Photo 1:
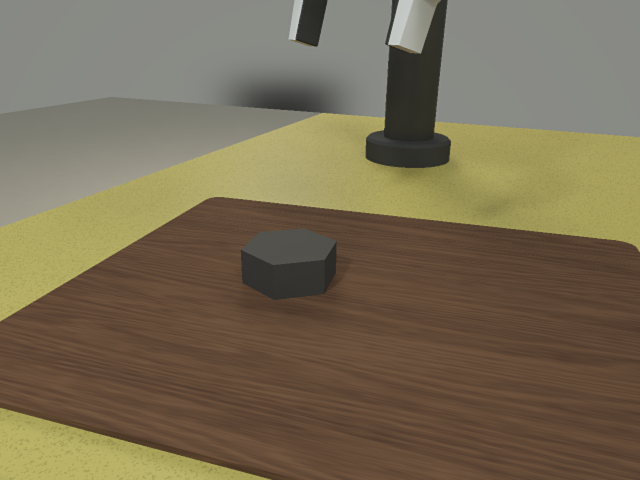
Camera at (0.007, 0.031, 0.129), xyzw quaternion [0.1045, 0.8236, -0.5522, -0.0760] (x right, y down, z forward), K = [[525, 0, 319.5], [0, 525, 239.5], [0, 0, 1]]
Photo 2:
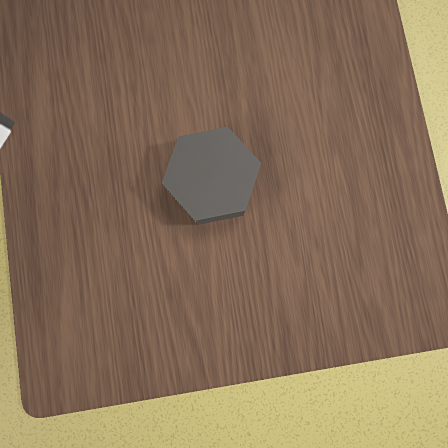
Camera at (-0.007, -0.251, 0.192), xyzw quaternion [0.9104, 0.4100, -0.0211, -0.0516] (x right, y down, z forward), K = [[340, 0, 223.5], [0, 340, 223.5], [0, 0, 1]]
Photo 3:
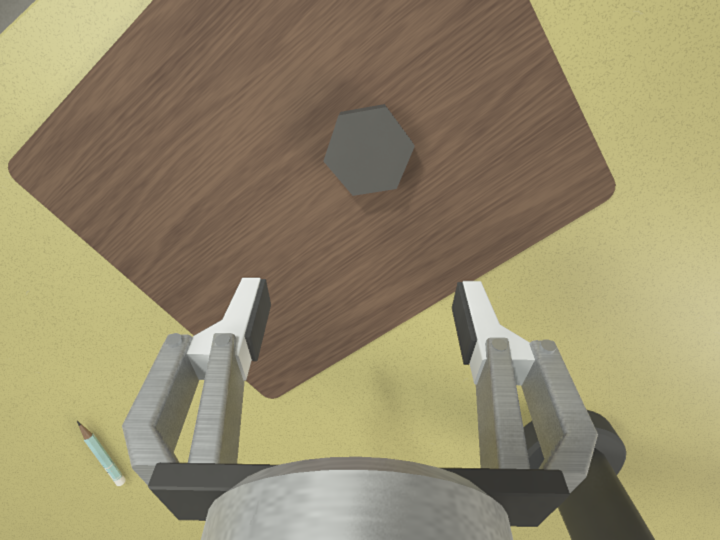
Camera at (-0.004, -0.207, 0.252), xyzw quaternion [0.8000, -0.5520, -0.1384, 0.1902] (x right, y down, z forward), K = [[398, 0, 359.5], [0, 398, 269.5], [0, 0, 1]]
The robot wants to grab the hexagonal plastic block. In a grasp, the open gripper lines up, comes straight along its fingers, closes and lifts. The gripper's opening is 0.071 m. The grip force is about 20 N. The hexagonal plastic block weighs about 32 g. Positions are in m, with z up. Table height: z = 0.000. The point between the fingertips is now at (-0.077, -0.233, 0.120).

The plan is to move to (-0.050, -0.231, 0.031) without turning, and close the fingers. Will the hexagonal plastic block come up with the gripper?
No.
